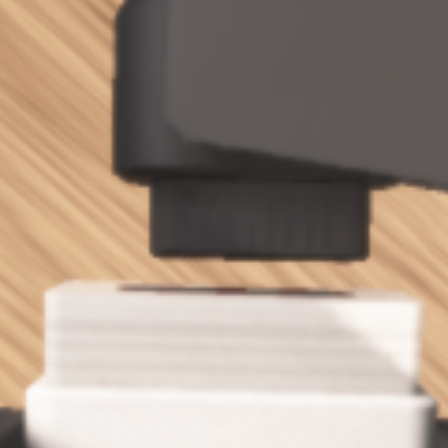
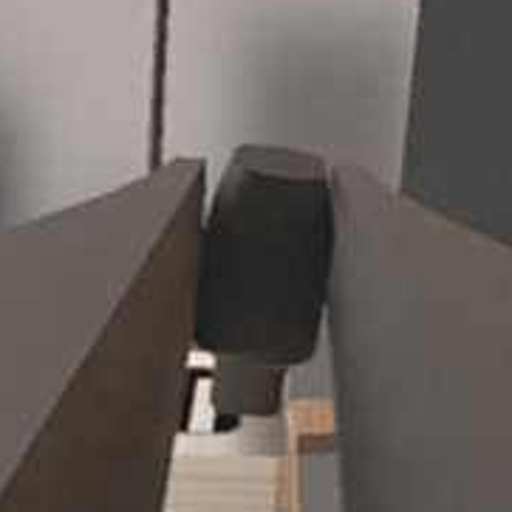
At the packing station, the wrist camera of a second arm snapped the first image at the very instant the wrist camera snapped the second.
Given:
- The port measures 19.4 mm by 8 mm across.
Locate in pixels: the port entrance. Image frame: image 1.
(236, 291)
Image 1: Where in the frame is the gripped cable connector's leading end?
(259, 258)
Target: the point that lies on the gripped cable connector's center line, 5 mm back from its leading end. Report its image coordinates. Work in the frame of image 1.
(260, 200)
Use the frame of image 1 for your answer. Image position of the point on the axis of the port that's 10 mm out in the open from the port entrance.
(239, 171)
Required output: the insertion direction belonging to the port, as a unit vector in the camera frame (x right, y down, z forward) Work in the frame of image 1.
[-0.03, 0.98, 0.18]
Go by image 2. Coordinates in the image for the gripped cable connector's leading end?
(246, 384)
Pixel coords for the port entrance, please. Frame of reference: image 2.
(204, 398)
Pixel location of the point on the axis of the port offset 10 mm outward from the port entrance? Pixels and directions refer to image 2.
(207, 315)
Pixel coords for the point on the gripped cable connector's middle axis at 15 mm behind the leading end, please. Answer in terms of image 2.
(265, 257)
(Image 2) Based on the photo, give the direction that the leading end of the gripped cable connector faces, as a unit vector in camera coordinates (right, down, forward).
[-0.16, 0.97, 0.20]
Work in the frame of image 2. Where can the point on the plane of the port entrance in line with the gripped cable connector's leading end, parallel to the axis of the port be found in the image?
(245, 406)
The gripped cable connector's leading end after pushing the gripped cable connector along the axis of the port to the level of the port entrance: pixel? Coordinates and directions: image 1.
(259, 289)
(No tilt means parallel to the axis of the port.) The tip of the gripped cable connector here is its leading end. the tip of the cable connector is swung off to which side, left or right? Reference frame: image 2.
left
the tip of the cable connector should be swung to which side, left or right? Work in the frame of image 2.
right
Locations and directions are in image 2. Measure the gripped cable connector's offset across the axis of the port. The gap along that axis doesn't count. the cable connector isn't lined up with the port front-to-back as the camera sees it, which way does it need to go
back, away from the camera
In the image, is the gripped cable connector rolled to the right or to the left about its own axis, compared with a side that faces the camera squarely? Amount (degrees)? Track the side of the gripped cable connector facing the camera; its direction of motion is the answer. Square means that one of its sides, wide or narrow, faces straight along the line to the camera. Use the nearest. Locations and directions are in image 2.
2° right
